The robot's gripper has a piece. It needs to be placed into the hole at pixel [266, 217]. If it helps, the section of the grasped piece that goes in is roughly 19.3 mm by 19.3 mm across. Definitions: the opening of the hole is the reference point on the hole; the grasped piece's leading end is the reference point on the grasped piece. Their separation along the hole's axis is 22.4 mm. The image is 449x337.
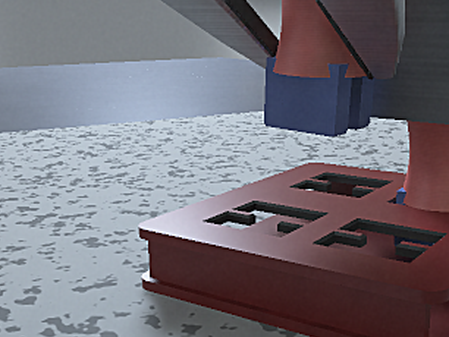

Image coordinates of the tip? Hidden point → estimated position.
[317, 126]
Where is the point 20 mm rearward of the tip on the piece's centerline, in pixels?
[323, 42]
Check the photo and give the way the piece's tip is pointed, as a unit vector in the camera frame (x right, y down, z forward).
[-0.04, 0.94, 0.33]
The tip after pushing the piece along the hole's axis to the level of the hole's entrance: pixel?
[315, 213]
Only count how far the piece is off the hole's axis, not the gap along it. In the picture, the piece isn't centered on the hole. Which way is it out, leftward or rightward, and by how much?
Rightward, 12.5 mm
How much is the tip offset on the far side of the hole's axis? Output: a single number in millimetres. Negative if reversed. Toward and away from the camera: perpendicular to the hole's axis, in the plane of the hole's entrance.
3.6
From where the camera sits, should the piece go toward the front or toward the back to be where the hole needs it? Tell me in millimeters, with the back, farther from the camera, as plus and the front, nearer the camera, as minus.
-3.6 mm
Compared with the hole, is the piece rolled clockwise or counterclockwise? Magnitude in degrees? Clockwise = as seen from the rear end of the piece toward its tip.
0 degrees
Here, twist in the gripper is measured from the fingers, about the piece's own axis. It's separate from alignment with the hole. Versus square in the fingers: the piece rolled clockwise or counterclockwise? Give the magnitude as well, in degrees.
0 degrees
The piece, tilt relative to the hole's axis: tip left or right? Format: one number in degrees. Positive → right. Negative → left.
-3
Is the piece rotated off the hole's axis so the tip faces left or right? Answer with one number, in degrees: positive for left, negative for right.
3
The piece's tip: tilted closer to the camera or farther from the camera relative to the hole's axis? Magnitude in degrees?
Farther, 1 degree
